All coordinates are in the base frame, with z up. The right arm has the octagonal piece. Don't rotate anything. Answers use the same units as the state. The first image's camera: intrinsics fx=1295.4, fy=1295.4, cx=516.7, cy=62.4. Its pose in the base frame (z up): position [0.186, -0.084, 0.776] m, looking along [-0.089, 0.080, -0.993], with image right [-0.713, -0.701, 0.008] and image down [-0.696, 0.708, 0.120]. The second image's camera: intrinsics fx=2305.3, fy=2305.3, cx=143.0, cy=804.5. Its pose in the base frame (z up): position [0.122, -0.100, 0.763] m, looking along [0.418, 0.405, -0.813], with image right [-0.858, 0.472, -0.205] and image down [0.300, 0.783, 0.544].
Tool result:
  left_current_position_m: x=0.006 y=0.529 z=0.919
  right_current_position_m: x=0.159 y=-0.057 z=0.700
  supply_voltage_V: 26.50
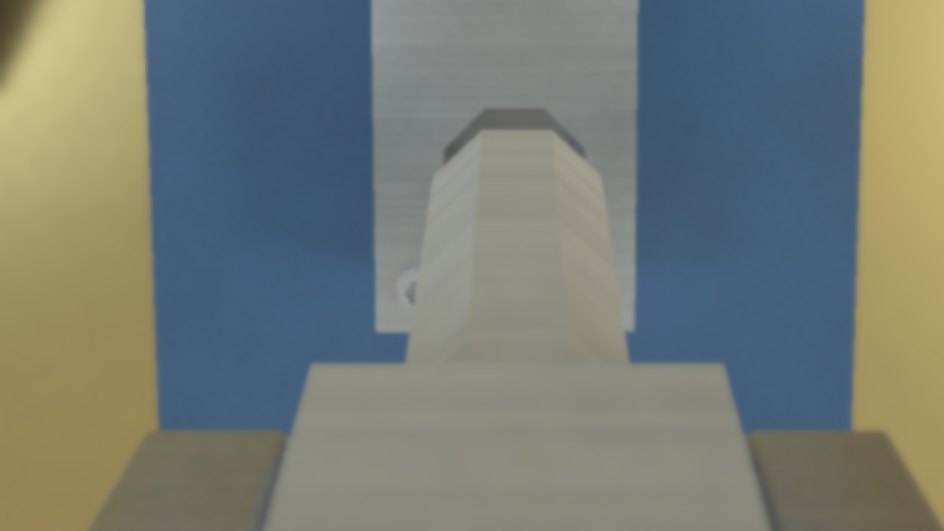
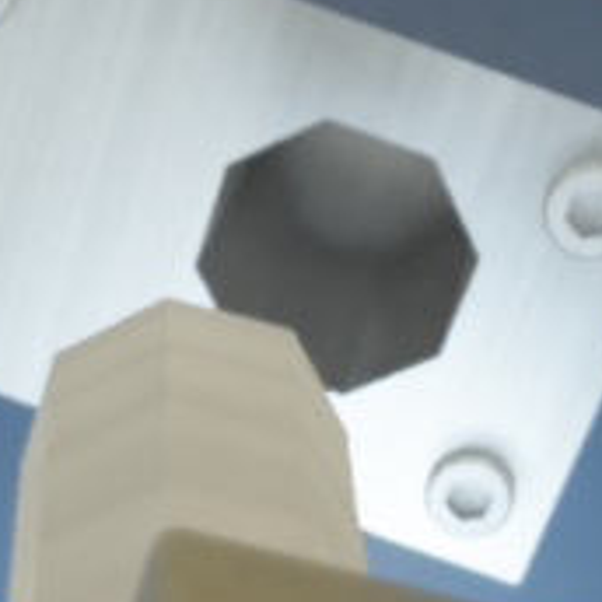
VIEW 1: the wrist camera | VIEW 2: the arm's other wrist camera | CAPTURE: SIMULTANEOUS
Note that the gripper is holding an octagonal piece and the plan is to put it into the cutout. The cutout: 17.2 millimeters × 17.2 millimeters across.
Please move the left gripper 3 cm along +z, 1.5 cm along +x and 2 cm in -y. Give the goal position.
x=0.021 y=0.509 z=0.949
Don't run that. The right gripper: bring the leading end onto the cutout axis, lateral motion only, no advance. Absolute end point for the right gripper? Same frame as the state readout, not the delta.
x=0.156 y=-0.054 z=0.700
